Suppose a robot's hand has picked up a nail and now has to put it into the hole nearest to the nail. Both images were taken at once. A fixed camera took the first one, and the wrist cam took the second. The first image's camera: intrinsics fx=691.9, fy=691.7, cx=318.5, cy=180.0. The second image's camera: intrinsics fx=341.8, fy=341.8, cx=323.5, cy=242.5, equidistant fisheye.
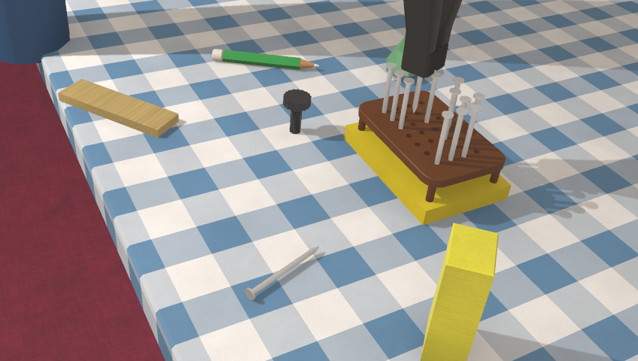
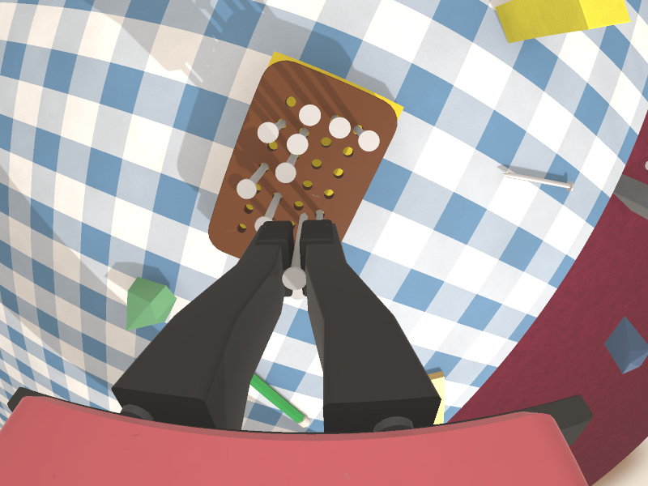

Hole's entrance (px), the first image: (413, 124)
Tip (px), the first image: (413, 113)
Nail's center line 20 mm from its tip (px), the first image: (418, 86)
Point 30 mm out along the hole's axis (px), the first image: (421, 84)
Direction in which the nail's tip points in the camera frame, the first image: [-0.07, 0.79, 0.61]
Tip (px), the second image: (304, 213)
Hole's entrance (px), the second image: (298, 205)
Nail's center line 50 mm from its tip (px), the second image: (295, 273)
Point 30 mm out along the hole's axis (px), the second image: (292, 231)
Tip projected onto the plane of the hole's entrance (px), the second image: (305, 205)
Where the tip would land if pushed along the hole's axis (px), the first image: (411, 126)
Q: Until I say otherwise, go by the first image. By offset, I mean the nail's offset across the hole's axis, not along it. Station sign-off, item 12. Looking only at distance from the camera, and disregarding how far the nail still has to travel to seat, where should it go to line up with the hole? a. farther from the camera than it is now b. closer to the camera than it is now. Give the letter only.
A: a
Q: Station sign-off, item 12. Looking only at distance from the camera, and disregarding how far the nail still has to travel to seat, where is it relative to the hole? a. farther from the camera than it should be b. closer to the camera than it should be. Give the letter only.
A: b
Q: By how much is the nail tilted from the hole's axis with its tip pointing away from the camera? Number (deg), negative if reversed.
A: -0.3
